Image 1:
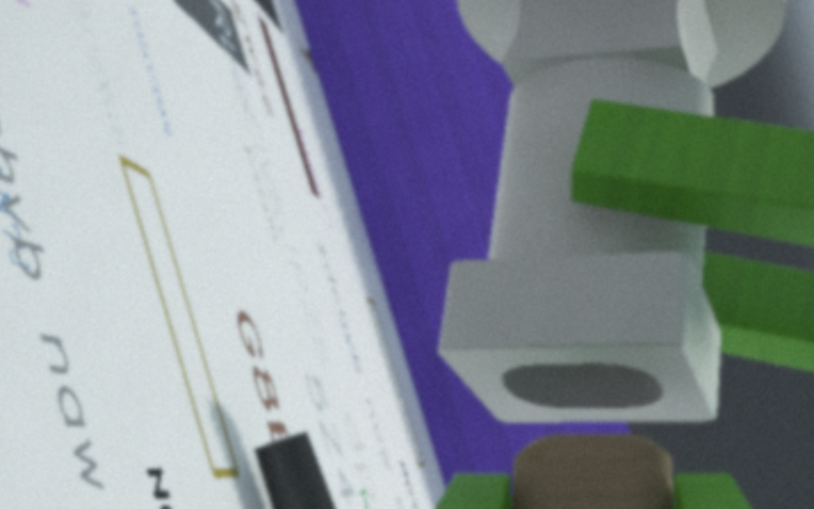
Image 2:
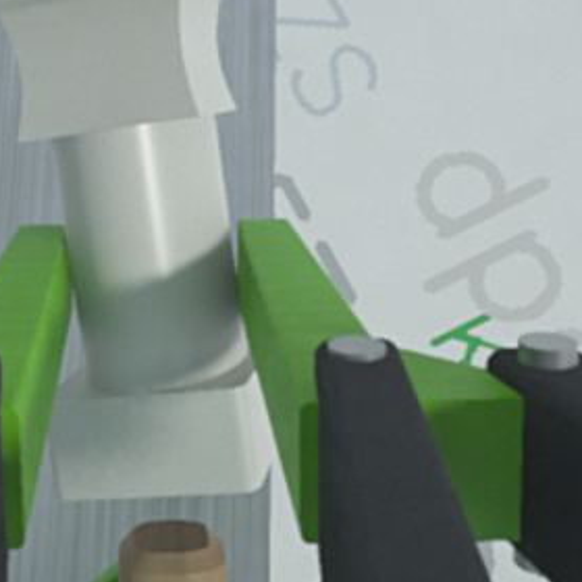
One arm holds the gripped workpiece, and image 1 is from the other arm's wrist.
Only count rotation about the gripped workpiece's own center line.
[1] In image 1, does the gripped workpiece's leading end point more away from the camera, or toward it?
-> toward

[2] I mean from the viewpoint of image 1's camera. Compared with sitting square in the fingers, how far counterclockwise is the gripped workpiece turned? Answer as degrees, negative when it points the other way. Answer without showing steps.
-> 14
